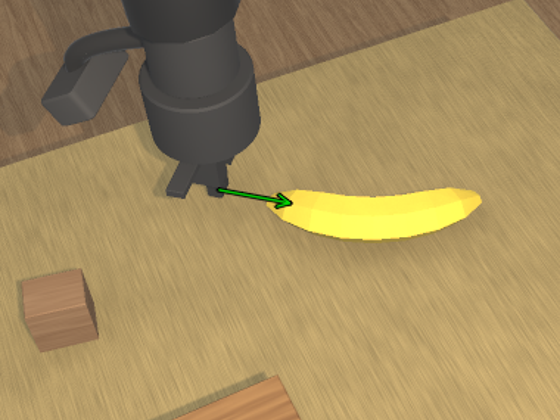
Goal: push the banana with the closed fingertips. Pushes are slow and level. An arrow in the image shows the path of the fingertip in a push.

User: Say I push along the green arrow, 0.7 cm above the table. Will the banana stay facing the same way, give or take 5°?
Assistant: Yes.
